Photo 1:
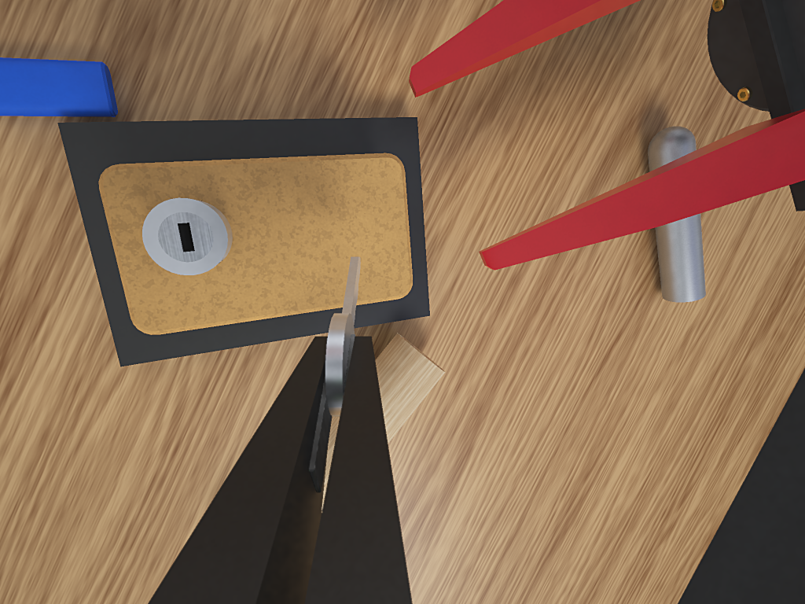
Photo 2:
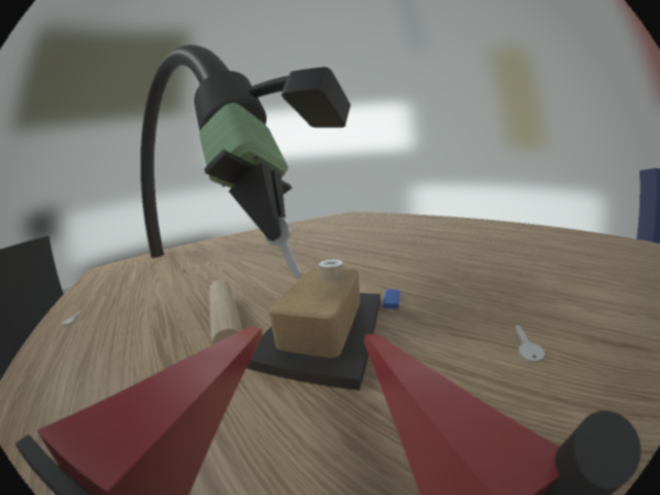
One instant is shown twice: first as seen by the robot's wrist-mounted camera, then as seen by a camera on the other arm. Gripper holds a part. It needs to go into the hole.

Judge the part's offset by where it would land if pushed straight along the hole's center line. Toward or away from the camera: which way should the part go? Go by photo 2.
Away from the camera
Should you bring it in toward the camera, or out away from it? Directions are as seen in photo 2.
Out away from it
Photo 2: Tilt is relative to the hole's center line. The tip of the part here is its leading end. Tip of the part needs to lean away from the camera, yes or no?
Yes
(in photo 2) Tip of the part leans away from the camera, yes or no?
No
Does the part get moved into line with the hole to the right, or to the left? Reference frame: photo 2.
right
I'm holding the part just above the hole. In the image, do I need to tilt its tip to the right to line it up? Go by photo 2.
No
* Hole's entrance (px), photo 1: (186, 237)
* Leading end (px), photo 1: (356, 260)
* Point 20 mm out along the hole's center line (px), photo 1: (166, 241)
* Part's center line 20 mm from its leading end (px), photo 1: (350, 307)
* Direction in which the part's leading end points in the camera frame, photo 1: [0.00, -0.67, 0.74]
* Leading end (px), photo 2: (298, 278)
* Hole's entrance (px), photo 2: (330, 263)
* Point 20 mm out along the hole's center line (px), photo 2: (328, 239)
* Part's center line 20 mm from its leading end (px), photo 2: (286, 253)
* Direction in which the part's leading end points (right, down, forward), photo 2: [0.44, 0.87, -0.22]
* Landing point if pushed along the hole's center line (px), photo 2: (298, 282)
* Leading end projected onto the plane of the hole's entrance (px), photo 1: (354, 259)
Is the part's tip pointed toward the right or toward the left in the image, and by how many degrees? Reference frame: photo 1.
Toward the right, 15°
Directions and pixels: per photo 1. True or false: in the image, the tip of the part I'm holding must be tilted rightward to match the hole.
False
